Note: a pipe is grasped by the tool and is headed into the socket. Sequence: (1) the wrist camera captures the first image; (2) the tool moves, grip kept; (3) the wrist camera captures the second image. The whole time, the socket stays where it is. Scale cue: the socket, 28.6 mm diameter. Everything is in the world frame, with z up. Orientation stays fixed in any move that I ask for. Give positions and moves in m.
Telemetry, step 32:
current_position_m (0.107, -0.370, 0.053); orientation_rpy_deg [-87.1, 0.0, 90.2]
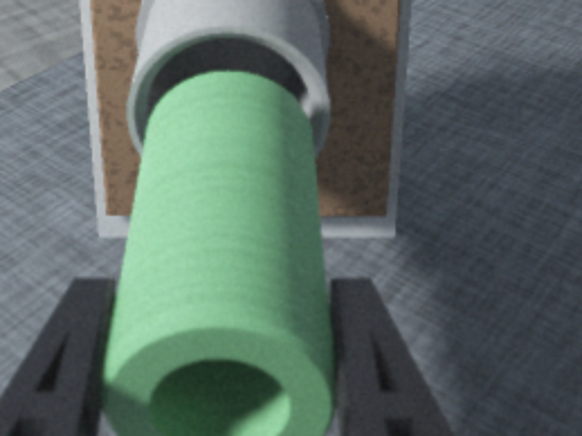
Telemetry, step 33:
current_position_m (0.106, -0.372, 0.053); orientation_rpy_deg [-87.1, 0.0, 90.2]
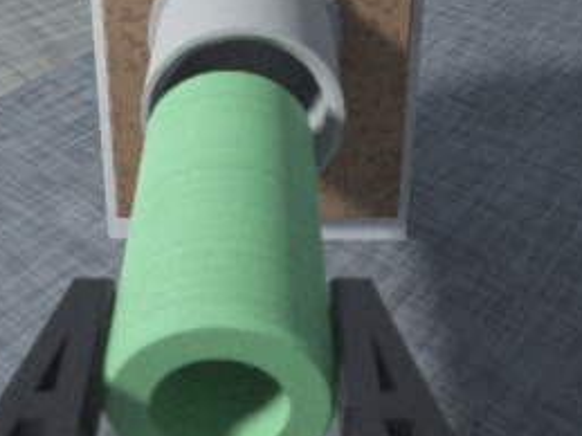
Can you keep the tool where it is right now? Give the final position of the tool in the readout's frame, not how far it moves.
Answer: (0.106, -0.372, 0.053)
